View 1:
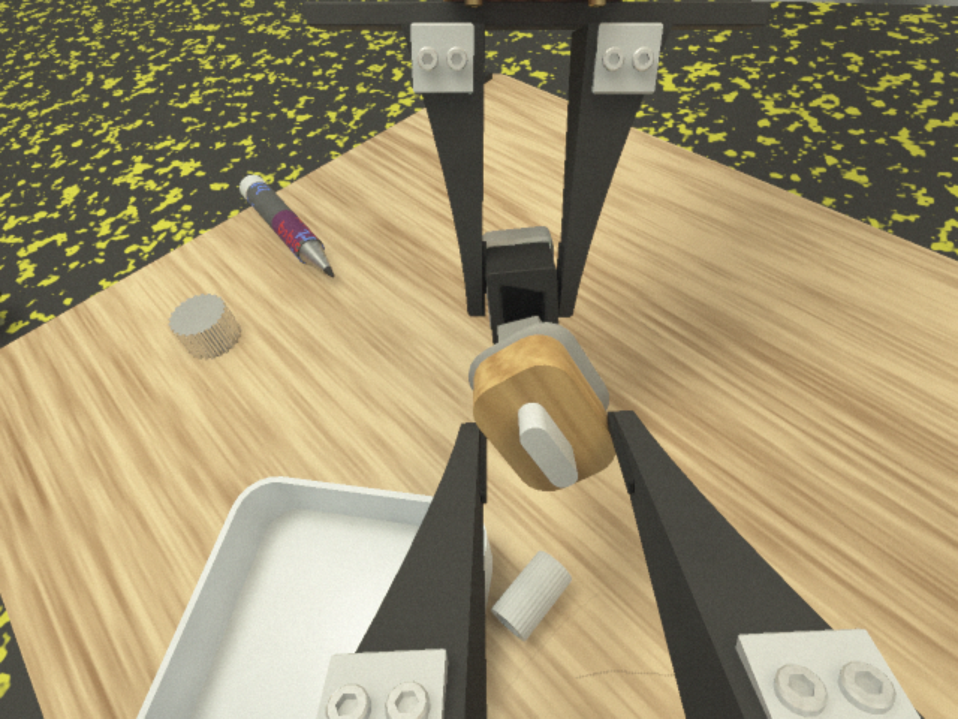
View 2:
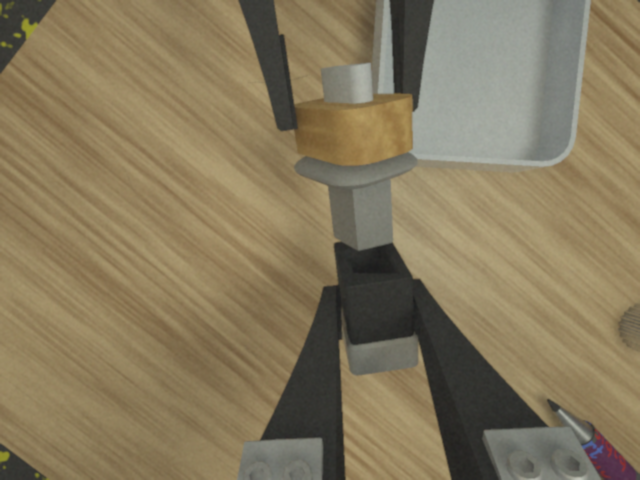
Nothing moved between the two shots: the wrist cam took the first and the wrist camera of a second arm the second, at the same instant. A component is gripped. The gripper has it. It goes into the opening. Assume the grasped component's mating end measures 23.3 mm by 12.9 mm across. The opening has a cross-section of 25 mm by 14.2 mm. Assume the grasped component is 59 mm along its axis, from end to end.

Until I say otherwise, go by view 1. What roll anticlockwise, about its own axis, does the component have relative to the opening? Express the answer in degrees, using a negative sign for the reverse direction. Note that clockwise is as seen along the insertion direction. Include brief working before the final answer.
Across its tip, its midline runs from x=516, y=349 to x=548, y=332
Matched to the opening, that would run from x=514, y=342 to x=550, y=339
So it's rolled about 27° anticlockwise
Answer: 27

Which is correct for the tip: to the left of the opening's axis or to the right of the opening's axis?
right

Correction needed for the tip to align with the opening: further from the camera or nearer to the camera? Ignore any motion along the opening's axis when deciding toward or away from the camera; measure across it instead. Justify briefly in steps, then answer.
View 1: tip at x=532, y=341, opening at x=524, y=318
View 2: tip at x=359, y=238, opening at x=368, y=257
Let g be the gap along the axis, d the offset away from view 1's camera, and s the offset to the right in view 1
s ≈ 1.6 mm
In view 1 it looks 8.0 mm out along the axis: 0.45 g + 0.89 d - 0.01 s = 8.0
In view 2 it looks 7.4 mm out along the axis: 0.87 g + 0.48 d - 0.11 s = 7.4
Solving: g = 5.2 mm, d = 6.4 mm
Answer: nearer
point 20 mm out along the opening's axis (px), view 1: x=528, y=347
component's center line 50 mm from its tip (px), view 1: x=546, y=434
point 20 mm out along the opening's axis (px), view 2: x=365, y=207
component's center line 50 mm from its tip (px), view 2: x=347, y=98
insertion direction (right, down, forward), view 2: [0.13, 0.89, 0.44]
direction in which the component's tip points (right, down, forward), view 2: [0.13, 0.89, 0.44]
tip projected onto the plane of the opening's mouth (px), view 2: x=360, y=250
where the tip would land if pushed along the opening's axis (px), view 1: x=531, y=333

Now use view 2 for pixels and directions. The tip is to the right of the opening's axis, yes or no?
no

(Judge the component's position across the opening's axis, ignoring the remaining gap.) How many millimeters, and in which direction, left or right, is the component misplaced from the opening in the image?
2.9 mm, left
